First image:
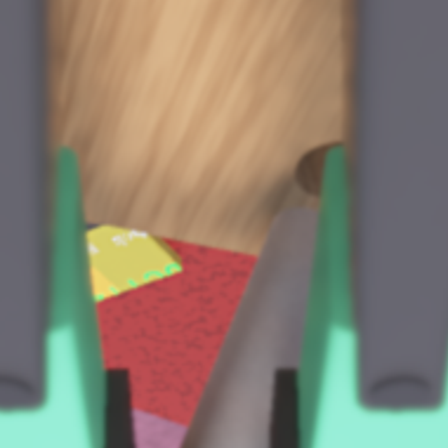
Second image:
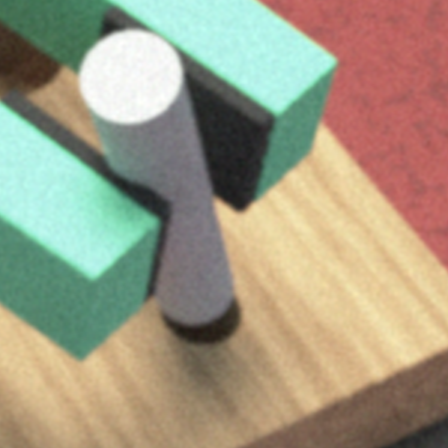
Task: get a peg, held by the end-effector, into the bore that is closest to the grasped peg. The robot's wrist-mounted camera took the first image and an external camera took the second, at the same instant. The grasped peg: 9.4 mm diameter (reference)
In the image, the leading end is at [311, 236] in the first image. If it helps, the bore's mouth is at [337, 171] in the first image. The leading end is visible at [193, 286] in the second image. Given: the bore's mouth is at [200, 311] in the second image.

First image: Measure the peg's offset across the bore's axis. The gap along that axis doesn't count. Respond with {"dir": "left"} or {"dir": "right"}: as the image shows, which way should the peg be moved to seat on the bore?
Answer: {"dir": "right"}

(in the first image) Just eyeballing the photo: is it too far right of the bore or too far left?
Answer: It's too far left.

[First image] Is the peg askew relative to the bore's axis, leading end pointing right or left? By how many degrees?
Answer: 20° right

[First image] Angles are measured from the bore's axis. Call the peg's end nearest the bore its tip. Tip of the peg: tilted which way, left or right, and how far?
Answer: 20° to the right
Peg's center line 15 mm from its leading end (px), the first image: [268, 345]
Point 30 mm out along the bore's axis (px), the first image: [347, 400]
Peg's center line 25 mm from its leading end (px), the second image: [171, 213]
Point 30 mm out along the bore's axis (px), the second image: [236, 164]
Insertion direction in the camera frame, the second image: [0.06, 0.59, 0.80]
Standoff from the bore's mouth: 9 mm
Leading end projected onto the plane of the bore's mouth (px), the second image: [184, 327]
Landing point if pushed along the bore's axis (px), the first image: [309, 171]

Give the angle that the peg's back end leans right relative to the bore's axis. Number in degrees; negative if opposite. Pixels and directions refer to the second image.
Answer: -9

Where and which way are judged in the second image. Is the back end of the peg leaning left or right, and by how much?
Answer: Left, 9°
